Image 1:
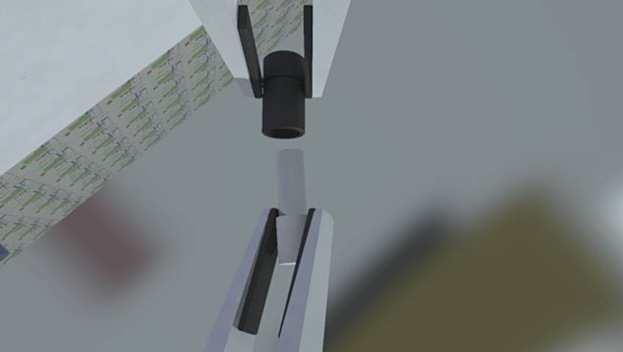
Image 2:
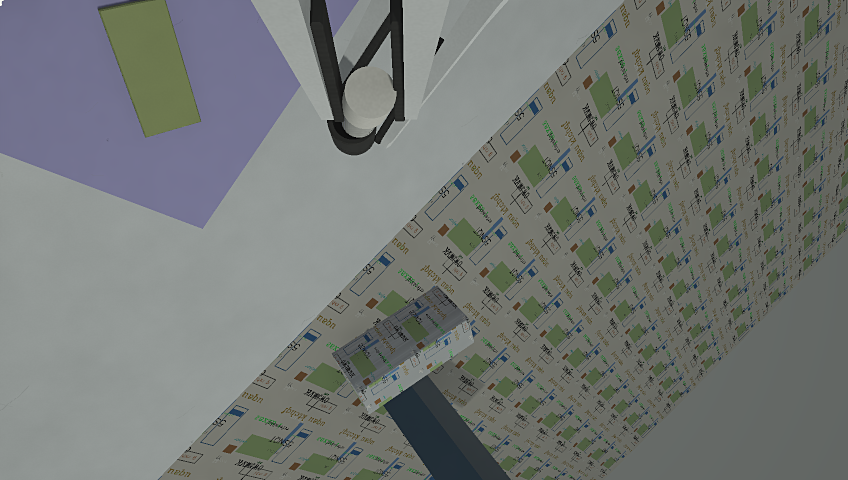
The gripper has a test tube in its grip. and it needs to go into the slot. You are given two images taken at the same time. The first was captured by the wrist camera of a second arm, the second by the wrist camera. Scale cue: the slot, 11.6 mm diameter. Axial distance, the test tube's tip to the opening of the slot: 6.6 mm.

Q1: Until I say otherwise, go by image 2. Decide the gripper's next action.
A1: Swing the test tube's rear end 5 degrees to the left, pivoting on its tip. Move the test tube 0.0019 m to the left and 0.0014 m toward the top of the picture. Then slide it straight in.
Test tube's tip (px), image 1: [290, 152]
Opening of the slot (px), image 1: [283, 133]
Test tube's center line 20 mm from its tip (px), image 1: [293, 210]
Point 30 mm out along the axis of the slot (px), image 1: [282, 221]
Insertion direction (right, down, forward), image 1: [0.00, -0.98, 0.19]
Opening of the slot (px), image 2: [352, 119]
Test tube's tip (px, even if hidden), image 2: [358, 120]
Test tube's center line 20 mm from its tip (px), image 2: [364, 107]
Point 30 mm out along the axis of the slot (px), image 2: [350, 98]
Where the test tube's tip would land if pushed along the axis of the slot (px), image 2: [358, 124]
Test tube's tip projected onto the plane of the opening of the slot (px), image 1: [290, 133]

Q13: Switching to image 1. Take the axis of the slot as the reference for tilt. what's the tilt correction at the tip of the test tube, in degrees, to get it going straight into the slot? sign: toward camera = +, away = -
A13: +3°

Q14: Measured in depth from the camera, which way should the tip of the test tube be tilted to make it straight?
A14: Toward the camera
